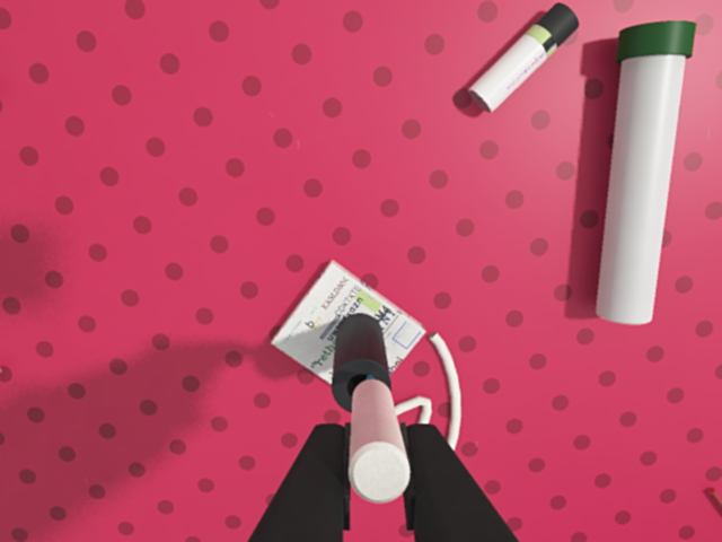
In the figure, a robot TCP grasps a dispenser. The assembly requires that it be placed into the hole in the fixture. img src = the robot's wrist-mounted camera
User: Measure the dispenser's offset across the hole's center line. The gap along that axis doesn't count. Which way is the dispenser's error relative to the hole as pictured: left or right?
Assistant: Right

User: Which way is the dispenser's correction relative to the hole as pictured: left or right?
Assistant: Left

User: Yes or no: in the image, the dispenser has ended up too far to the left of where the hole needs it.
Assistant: No

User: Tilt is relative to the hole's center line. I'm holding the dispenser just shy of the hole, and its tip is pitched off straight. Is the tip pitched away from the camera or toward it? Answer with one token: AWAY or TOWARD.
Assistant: AWAY

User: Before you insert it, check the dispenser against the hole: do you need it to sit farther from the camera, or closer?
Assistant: Farther

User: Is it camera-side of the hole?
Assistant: Yes.
